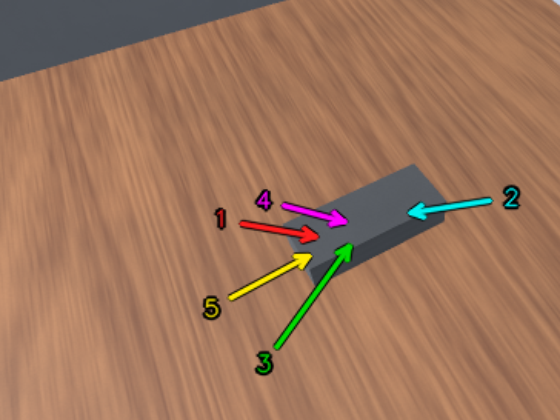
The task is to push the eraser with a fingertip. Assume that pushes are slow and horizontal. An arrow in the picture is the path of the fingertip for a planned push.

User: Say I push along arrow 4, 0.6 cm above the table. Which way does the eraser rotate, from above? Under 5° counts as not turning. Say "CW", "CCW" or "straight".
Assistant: CCW
